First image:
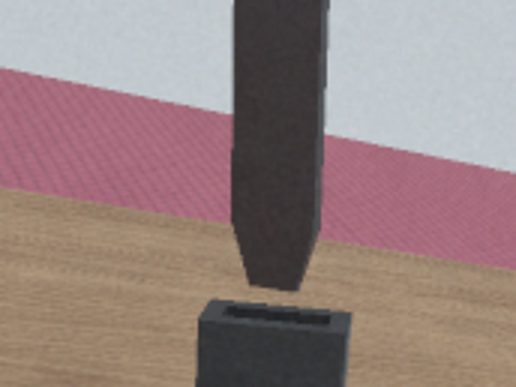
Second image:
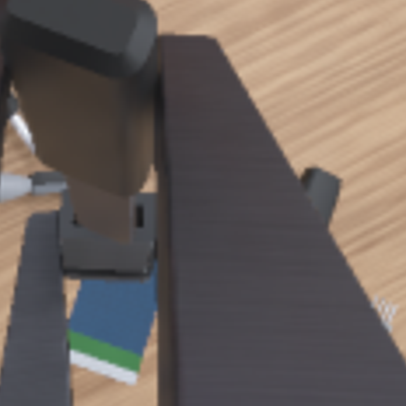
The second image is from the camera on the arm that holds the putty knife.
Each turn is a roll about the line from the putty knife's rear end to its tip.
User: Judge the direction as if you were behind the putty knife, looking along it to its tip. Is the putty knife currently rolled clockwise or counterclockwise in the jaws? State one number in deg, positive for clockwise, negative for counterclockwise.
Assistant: 20

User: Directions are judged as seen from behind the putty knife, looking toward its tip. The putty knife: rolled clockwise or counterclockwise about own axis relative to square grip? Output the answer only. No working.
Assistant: Clockwise
